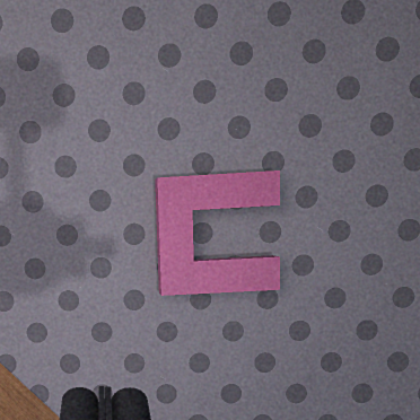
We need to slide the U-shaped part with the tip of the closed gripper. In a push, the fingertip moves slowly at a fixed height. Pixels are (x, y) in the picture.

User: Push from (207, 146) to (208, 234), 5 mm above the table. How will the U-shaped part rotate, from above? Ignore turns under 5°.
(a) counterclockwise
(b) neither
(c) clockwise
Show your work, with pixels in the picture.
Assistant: In the picture, it goes mostly down.
The center of mass is at (209, 234).
The push's line passes through the center of mass.
Pushing down, through the center of mass, slides it with almost no turn.
Answer: b
